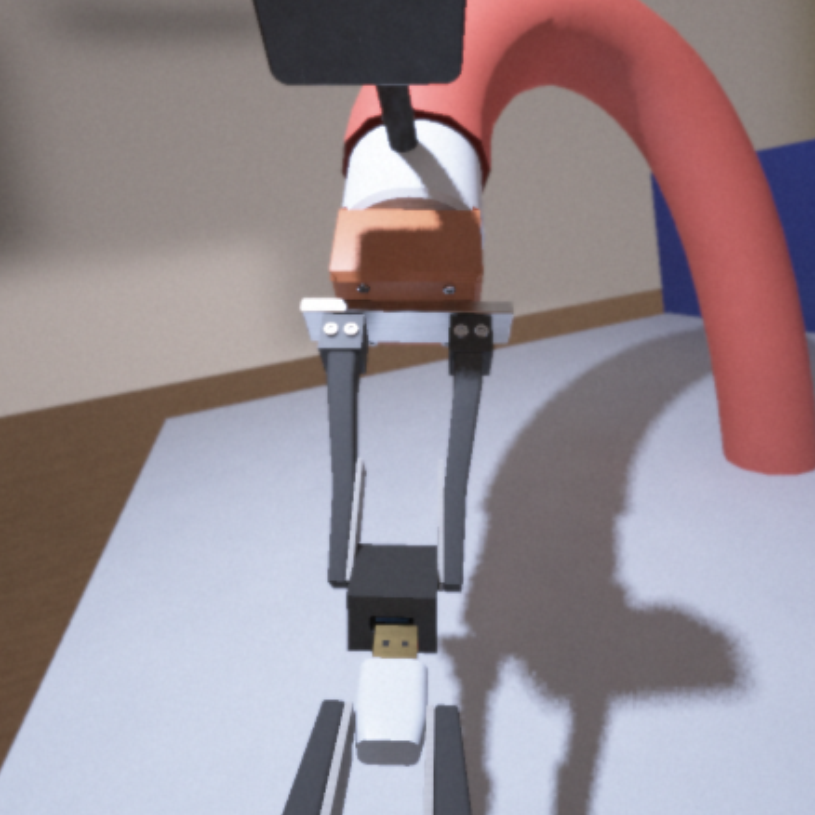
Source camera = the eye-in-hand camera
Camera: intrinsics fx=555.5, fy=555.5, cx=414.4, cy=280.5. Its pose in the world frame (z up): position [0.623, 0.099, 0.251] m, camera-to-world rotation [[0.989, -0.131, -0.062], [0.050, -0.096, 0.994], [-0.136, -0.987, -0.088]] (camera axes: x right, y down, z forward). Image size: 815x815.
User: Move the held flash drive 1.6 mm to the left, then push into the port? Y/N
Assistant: No. Swing the held flash drive's back end 9° nearer to the camera, pivoting on its leading end. Then make that move, and push it straight in.

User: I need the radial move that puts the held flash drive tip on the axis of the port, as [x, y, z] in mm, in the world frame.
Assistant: [-1.6, 0.0, 0.1]

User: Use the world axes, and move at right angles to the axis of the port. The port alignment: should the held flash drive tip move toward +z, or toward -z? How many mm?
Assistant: 0.1 mm +z

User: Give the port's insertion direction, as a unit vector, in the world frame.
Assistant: [0.00, 1.00, 0.06]

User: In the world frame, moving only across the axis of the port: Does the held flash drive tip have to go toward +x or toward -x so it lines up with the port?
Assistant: -x

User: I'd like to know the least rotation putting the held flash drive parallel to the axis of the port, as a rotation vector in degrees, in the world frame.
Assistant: [-9, 0, 1]
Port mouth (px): [391, 624]
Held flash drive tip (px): [396, 630]
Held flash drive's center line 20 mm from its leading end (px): [391, 703]
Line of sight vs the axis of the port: 41°
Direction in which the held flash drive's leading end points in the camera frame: [0.03, -0.31, 0.95]
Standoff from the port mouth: 2.3 mm
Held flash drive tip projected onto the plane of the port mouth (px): [397, 624]
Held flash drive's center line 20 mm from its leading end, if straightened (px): [391, 693]
